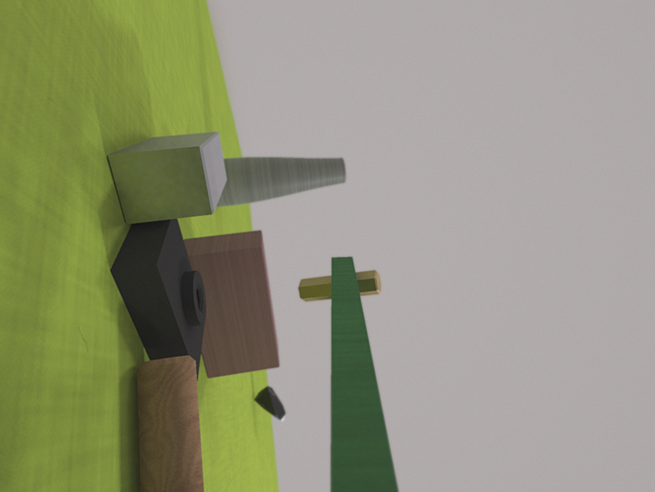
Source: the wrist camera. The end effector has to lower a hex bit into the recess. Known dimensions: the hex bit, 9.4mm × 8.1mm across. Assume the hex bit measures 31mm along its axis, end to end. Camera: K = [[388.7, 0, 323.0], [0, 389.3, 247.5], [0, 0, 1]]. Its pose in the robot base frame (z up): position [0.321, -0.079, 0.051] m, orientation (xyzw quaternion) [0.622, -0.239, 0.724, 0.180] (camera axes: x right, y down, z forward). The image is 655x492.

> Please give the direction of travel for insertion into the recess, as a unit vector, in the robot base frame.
[0.00, 0.00, -1.00]
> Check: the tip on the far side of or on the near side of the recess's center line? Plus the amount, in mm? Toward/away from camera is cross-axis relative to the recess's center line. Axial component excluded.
Near side, 2.2 mm
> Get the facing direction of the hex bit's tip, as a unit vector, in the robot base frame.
[0.34, -0.27, -0.90]
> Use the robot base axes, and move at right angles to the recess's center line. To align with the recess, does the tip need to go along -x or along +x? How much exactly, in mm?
+x, 3.5 mm
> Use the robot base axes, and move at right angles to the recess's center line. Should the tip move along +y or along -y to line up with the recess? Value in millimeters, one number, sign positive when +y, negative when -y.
+0.7
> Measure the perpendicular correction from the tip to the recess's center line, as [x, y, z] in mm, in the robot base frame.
[3.5, 0.7, 0.0]
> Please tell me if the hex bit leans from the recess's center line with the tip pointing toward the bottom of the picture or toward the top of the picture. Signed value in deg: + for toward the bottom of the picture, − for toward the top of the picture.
-1.0
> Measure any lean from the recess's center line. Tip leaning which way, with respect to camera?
Away from the camera.
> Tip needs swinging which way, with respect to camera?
Toward the camera.
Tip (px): [302, 290]
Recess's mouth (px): [200, 297]
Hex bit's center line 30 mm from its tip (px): [375, 282]
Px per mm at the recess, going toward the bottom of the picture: 2.5
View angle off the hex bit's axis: 67.0°
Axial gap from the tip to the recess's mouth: 40.3 mm
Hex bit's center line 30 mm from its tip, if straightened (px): [374, 280]
